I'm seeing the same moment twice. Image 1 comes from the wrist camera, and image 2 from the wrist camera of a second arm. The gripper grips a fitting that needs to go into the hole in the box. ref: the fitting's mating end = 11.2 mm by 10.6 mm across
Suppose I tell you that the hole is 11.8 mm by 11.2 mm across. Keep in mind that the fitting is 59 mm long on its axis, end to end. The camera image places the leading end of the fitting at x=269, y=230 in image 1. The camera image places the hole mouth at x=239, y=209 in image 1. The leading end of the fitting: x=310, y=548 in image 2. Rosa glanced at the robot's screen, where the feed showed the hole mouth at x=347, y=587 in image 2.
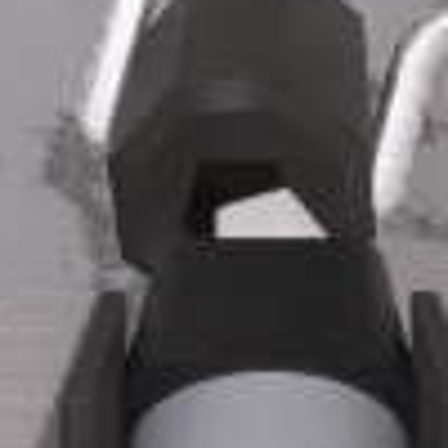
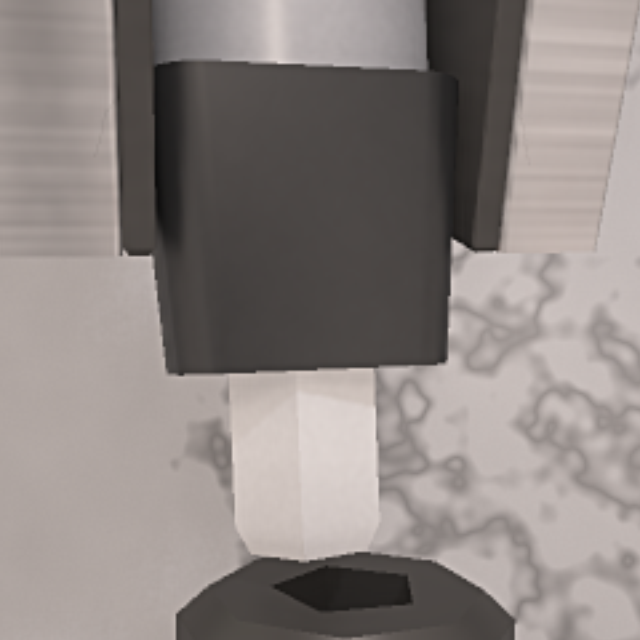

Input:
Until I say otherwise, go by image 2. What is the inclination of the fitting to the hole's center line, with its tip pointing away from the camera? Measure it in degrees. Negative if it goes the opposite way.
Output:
-4.1
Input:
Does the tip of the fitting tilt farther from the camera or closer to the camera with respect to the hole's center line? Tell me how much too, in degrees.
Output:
Closer, 4.1°
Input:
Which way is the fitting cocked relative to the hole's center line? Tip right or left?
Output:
Right
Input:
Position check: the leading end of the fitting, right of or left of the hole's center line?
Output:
Left
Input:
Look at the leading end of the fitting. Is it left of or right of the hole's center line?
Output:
Left
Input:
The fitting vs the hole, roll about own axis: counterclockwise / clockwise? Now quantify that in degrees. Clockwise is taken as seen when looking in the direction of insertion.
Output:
Counterclockwise, 16.0°
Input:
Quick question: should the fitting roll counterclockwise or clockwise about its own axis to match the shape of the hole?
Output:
Clockwise
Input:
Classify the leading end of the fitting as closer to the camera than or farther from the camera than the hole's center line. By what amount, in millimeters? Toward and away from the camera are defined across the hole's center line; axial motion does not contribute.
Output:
Closer, 0.1 mm
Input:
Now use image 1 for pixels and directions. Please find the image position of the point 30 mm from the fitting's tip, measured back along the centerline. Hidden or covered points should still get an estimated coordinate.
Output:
x=269, y=417
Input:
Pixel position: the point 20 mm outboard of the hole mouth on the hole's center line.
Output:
x=228, y=306
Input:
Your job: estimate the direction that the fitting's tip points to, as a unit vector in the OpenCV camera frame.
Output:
[0.00, -0.46, 0.89]
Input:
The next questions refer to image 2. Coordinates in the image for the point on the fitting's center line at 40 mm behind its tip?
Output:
x=289, y=37
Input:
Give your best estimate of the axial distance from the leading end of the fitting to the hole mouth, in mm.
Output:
3.2 mm
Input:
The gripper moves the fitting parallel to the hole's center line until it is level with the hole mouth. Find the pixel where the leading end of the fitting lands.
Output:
x=309, y=587
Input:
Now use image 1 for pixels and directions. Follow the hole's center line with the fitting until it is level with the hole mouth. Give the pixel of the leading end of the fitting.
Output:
x=270, y=216
